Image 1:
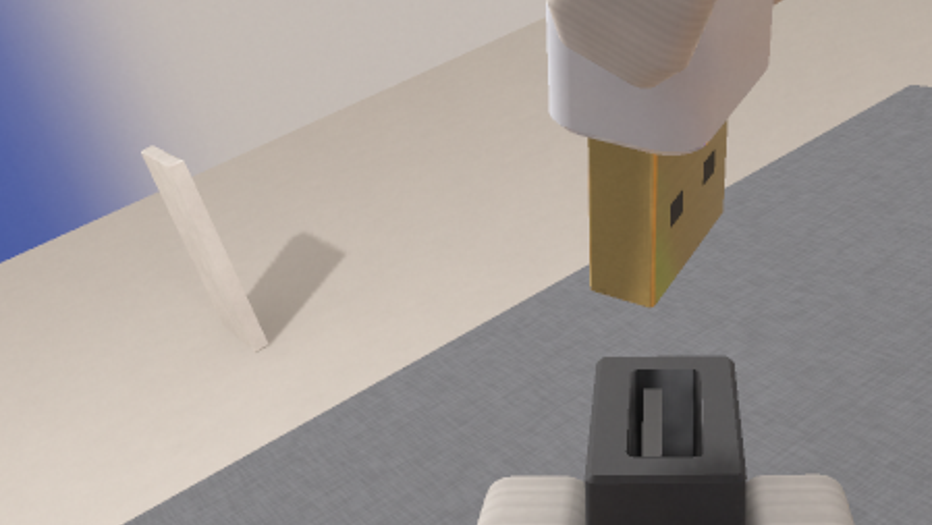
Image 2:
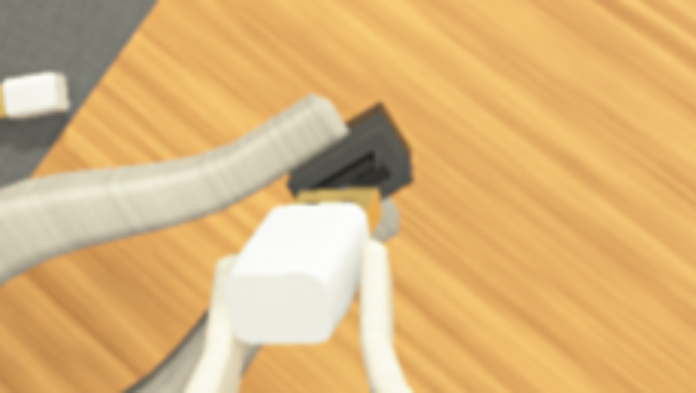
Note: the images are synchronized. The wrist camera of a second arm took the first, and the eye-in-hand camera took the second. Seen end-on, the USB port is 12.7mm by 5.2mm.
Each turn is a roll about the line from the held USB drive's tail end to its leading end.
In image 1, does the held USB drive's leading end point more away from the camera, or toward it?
Away
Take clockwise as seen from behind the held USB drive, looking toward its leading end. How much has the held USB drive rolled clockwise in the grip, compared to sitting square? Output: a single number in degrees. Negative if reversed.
0
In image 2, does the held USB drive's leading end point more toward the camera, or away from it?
Away
